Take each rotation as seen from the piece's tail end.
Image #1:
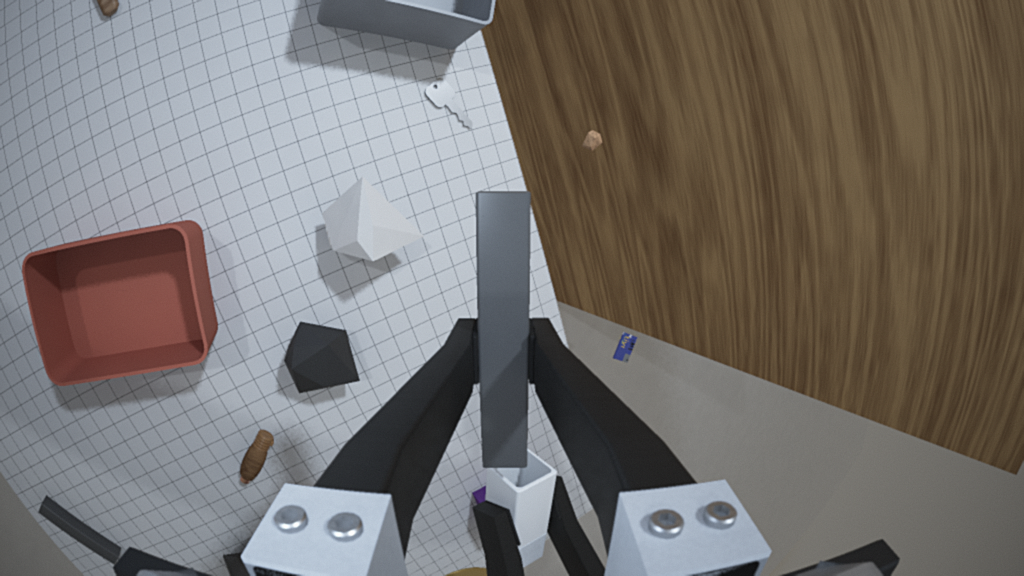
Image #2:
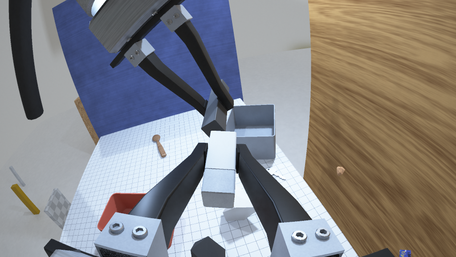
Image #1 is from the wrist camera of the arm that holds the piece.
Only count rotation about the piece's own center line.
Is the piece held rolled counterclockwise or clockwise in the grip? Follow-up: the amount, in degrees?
0°
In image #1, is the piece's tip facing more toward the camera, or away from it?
away
